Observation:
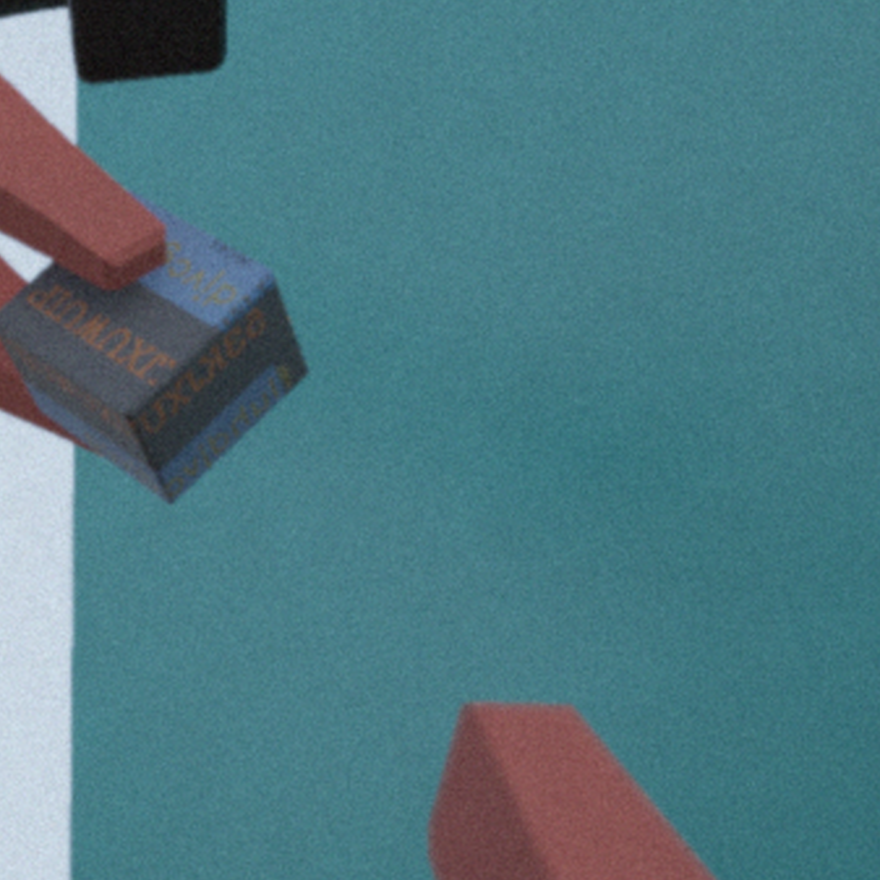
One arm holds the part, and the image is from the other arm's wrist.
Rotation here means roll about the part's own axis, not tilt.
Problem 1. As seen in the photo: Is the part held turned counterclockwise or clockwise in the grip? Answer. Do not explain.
Counterclockwise

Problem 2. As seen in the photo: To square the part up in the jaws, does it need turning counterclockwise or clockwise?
Clockwise

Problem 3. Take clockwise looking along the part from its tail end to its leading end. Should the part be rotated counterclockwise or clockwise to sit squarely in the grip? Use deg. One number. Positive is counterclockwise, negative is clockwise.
18

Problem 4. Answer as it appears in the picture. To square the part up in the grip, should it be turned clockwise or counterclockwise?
Clockwise
